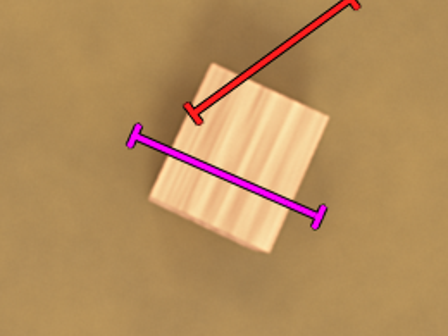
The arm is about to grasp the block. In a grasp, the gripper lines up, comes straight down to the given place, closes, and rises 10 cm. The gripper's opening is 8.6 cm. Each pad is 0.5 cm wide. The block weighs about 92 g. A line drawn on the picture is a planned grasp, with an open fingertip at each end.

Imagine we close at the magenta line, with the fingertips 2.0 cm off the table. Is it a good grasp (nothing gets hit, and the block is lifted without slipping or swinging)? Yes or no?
Yes
